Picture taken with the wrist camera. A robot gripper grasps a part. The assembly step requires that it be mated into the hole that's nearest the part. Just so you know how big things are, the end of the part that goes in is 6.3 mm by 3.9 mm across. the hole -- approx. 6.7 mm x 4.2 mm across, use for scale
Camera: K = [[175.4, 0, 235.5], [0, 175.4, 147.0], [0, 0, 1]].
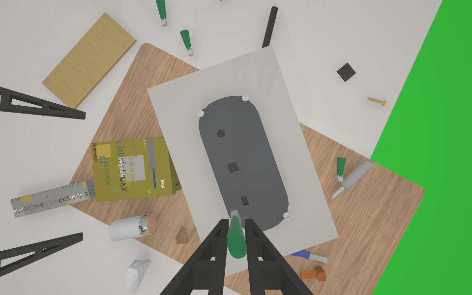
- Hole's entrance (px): [244, 200]
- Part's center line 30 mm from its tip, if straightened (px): [235, 241]
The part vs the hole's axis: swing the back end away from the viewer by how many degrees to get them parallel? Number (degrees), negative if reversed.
-1
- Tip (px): [235, 214]
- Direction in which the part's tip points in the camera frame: [-0.02, -0.03, 1.00]
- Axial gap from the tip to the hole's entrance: 18.5 mm
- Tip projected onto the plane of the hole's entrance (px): [235, 205]
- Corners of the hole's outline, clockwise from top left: [240, 197], [246, 195], [249, 204], [243, 206]
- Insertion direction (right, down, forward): [0.00, -0.01, 1.00]
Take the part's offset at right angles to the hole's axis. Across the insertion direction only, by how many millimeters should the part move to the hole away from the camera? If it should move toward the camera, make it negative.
-2.5 mm
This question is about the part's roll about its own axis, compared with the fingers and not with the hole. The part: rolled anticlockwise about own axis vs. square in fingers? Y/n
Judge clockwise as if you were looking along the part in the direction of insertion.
Yes
